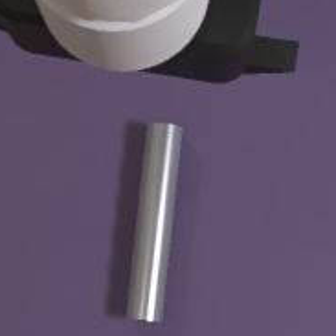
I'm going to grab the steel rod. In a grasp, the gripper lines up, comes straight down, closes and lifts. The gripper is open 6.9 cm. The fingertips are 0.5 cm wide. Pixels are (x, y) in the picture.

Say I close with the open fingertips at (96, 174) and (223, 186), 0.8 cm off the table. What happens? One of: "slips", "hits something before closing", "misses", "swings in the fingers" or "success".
success
